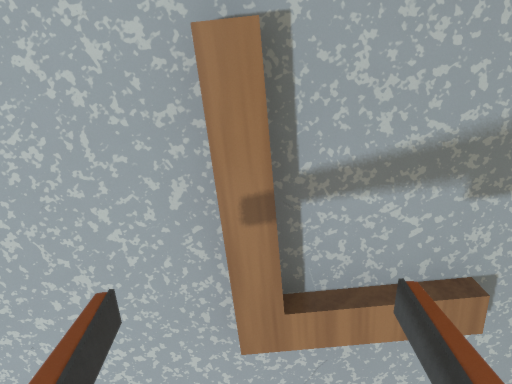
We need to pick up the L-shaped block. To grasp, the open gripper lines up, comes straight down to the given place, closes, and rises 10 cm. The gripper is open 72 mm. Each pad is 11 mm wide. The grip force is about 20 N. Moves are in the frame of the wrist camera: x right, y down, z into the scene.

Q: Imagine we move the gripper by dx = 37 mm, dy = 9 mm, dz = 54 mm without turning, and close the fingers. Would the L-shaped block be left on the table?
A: Yes.
